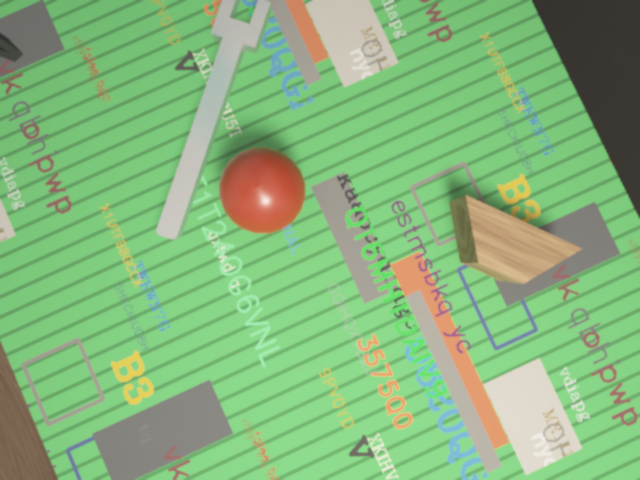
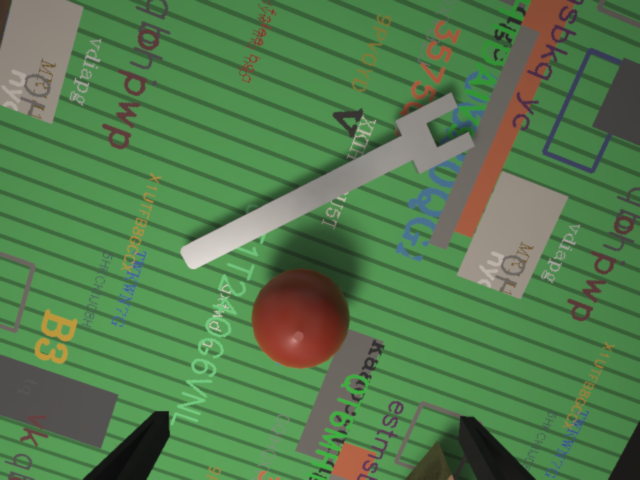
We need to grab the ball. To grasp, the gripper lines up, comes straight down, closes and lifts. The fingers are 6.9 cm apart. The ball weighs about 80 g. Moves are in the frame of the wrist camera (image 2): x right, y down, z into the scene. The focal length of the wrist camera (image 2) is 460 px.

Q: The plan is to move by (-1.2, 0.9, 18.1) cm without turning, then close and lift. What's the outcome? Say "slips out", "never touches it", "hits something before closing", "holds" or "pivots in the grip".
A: holds

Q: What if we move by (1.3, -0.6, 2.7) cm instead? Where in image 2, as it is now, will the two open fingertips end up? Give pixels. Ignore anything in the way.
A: (242, 365) and (475, 370)

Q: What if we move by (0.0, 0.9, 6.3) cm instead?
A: (224, 380) and (408, 383)

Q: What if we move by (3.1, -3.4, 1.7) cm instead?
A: (302, 275) and (552, 279)

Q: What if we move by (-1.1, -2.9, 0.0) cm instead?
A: (124, 303) and (414, 308)

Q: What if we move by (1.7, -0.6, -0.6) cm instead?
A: (238, 405) and (543, 410)

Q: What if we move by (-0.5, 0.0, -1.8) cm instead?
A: (115, 460) and (462, 465)

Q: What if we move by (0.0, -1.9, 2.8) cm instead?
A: (199, 323) and (431, 327)
